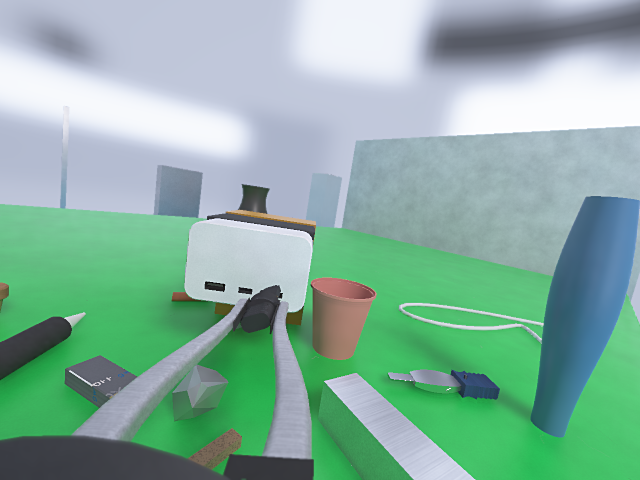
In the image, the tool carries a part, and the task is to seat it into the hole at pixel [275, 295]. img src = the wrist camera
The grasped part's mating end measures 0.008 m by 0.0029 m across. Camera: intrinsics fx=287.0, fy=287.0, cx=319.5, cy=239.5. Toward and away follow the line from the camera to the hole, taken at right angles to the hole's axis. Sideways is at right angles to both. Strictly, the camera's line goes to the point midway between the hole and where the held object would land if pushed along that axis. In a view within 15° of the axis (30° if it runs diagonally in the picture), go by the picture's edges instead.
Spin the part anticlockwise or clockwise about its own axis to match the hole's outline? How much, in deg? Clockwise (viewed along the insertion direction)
clockwise, 25°
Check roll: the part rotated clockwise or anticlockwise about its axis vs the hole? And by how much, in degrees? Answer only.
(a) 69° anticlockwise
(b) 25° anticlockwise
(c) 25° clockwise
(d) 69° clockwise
b
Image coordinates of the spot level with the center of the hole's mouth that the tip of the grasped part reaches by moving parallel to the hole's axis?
(273,284)
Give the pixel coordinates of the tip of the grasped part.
(272,287)
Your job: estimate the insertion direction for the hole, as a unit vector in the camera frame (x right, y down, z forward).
[-0.02, -0.13, 0.99]
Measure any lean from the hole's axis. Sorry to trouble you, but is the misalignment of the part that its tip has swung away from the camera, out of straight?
No
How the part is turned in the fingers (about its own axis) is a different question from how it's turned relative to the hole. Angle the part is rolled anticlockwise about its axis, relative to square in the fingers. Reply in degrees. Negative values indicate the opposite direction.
21
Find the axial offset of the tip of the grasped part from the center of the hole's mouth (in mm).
6.9 mm
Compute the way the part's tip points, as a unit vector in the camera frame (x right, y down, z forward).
[-0.01, -0.17, 0.99]
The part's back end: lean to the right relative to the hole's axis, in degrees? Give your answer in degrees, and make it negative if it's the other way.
0
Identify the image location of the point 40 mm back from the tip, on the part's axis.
(258,315)
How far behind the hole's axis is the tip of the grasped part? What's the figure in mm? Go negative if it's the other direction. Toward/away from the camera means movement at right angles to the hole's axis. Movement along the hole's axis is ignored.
-6.1
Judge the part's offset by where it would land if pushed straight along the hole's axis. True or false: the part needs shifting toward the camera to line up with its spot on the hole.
False
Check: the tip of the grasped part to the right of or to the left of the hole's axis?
left
